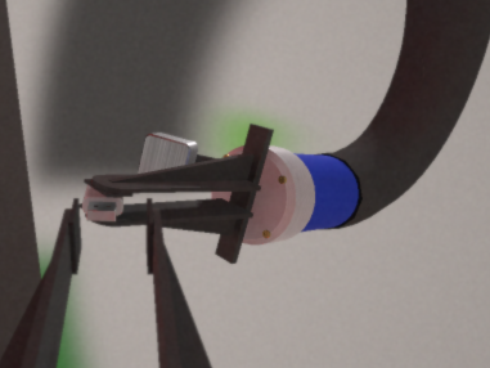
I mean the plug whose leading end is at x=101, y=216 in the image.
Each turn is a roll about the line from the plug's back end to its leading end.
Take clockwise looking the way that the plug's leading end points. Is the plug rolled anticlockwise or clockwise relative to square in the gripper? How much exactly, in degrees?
10° clockwise
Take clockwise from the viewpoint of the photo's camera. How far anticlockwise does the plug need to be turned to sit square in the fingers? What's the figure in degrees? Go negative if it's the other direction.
-10
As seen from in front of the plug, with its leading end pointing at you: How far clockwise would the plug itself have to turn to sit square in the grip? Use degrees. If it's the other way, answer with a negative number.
+10
